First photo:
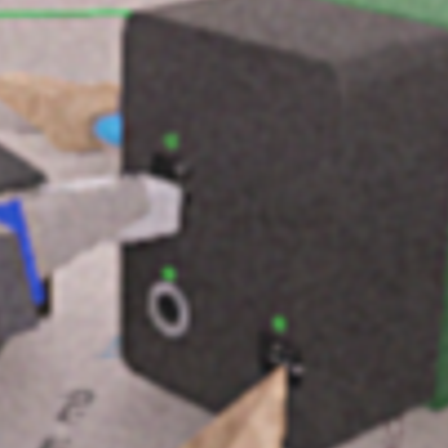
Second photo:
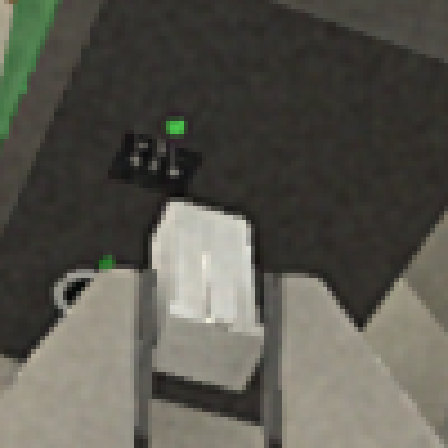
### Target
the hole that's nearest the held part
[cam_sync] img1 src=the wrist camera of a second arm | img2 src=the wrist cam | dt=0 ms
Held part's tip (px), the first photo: (158, 203)
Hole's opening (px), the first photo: (171, 178)
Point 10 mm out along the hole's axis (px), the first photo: (128, 191)
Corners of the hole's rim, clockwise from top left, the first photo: (152, 149), (192, 164), (191, 207), (151, 192)
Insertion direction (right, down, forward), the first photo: [0.73, -0.24, 0.64]
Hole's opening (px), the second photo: (155, 166)
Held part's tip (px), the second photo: (199, 232)
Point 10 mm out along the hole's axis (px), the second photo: (152, 221)
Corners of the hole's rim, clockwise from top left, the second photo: (127, 130), (205, 155), (181, 199), (105, 176)
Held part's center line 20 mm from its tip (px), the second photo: (206, 345)
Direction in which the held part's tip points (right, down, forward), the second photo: [0.02, -0.55, 0.83]
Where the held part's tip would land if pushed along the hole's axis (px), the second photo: (199, 184)
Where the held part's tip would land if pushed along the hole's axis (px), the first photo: (195, 191)

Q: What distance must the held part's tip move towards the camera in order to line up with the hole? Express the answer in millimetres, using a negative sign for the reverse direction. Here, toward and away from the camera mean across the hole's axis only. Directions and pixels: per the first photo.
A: -5.1

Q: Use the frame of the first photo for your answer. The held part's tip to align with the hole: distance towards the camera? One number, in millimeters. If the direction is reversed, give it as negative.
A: -5.1

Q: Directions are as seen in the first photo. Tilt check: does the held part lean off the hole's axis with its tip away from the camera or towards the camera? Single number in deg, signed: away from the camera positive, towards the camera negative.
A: 3

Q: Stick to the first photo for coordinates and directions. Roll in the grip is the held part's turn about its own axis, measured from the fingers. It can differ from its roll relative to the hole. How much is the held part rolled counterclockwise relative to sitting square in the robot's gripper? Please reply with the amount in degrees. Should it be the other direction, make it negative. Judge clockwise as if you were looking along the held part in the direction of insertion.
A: -18

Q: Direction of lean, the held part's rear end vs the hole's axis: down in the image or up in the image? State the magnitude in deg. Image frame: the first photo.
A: Up, 6°
